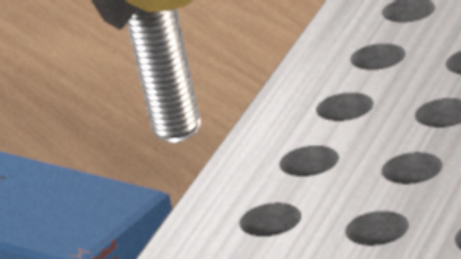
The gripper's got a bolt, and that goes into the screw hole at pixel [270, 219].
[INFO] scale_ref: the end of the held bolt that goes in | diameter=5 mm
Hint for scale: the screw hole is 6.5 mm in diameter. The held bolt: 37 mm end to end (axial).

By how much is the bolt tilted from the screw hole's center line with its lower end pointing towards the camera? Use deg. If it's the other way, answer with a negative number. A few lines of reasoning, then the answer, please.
If it were straight, the bolt would be seen about 62° from end-on
It's seen about 46° from end-on
Its upper end leans 62 - 46 = 16° closer to the camera, so its lower end points farther from the camera
Answer: -16

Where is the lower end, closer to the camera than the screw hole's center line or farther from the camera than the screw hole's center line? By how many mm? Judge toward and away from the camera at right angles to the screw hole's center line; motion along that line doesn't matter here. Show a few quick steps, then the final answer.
Lower end at (176,125), screw hole at (270,219)
Gap along the axis ≈ 10.6 mm
Pushed straight in, it lands at (195,215)
Its miss has a component of 17.9 px farther from the camera
Scale that way ≈ 5.11 px/mm
Offset = 17.9 / 5.11 = 3.5 mm
Answer: farther, 3.5 mm
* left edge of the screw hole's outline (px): (239,225)
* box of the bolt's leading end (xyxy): [152, 108, 200, 143]
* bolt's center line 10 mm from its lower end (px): (159,51)
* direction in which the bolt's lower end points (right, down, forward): [0.07, 0.60, 0.79]
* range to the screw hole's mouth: 20.1 cm
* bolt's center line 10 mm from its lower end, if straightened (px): (157,35)
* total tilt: 15°
